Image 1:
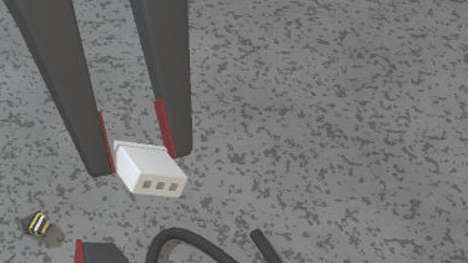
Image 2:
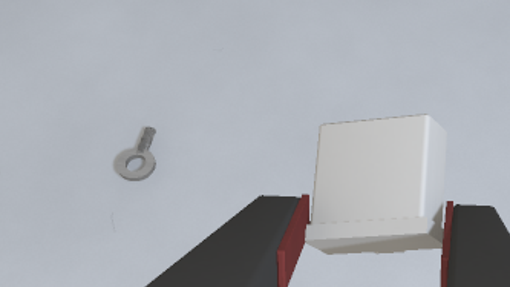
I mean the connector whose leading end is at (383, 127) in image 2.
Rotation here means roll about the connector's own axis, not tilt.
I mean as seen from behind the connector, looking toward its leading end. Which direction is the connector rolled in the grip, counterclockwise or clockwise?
Counterclockwise
